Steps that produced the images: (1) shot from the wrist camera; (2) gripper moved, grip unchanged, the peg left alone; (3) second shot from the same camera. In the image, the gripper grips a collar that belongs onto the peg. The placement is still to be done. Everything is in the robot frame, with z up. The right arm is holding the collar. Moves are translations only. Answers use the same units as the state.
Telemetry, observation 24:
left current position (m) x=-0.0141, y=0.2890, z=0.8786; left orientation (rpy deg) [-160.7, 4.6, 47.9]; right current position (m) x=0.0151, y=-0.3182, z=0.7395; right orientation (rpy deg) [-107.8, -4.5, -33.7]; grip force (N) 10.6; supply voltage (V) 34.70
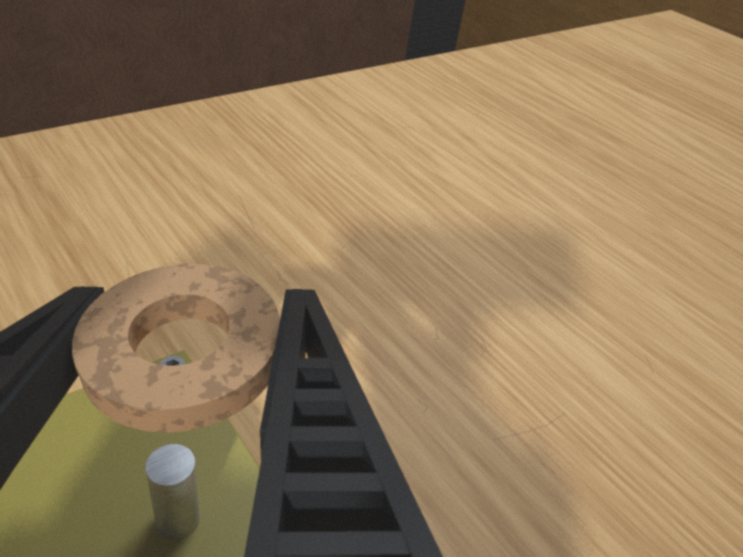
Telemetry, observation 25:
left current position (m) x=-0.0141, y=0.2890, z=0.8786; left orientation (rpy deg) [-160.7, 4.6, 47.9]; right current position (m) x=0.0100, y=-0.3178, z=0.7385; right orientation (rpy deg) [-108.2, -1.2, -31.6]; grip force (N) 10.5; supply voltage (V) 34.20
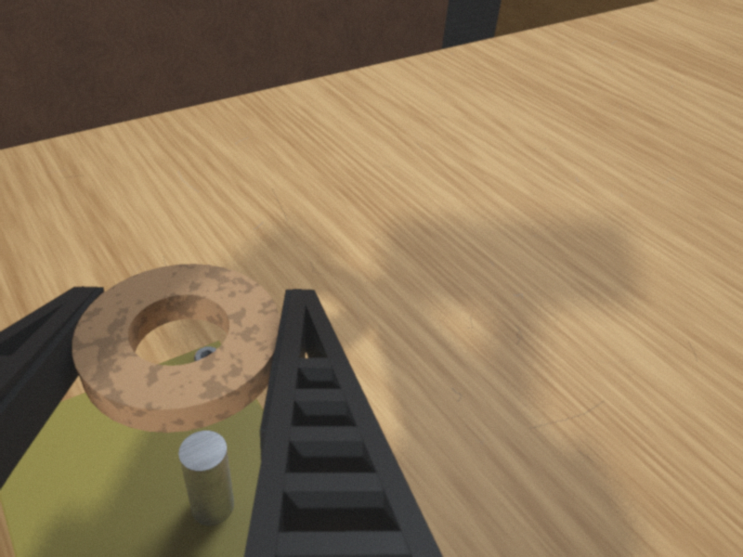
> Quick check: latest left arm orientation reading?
[-160.7, 4.6, 47.9]

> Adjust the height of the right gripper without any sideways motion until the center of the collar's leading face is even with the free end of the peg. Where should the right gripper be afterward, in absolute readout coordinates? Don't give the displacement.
x=0.0100, y=-0.3178, z=0.7095

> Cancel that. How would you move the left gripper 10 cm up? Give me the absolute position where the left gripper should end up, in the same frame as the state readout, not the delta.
x=-0.0141, y=0.2890, z=0.9786
